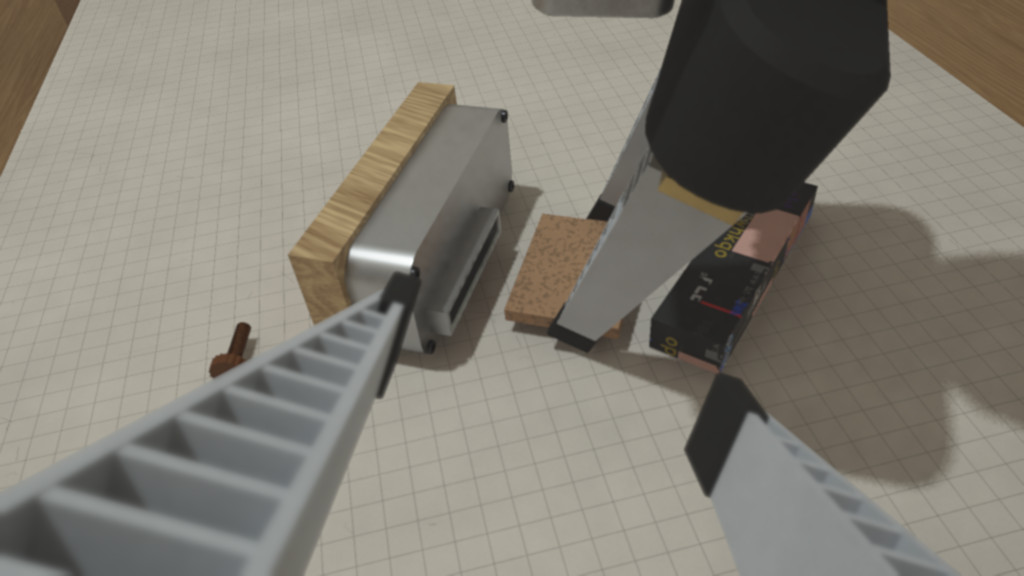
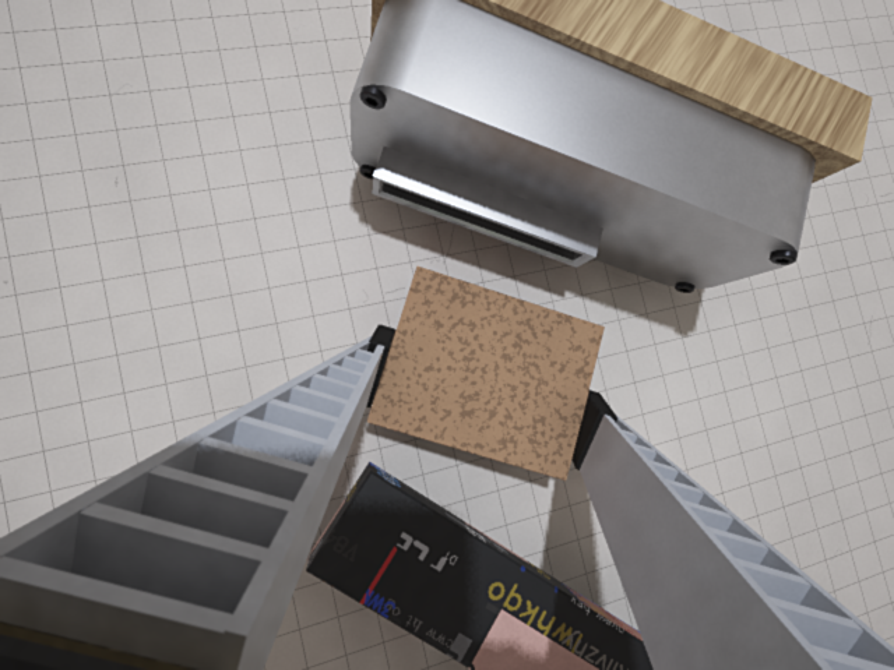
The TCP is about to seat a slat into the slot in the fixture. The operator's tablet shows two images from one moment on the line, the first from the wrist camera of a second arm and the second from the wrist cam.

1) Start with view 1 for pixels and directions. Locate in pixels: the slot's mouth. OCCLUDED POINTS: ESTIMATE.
x=476, y=268

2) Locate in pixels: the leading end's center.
x=524, y=264

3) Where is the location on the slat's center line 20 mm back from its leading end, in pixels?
x=572, y=271

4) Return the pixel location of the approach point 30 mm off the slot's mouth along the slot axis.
x=549, y=280

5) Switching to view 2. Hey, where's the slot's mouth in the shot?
x=482, y=225

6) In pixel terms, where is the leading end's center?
x=509, y=298

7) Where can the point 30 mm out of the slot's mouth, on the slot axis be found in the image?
x=451, y=329

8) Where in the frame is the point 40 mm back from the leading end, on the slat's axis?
x=471, y=434

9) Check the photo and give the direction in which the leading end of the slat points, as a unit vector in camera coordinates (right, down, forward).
[0.28, -0.95, 0.15]

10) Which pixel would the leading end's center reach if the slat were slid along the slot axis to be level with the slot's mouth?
x=523, y=250

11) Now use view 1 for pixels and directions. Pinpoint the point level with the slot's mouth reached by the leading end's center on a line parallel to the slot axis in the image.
x=489, y=259

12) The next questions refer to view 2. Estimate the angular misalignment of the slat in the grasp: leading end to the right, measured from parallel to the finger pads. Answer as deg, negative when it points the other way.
0

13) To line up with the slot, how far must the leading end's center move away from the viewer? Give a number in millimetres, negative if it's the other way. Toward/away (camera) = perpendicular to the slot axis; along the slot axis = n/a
-10.3

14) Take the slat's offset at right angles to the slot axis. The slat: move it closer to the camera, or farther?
Closer

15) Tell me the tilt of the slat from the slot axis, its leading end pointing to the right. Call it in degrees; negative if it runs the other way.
0

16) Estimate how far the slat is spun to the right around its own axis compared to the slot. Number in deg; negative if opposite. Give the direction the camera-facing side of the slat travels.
-3

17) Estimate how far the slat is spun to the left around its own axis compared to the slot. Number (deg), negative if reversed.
3

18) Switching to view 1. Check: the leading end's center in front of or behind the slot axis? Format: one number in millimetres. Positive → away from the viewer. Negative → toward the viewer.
15.9
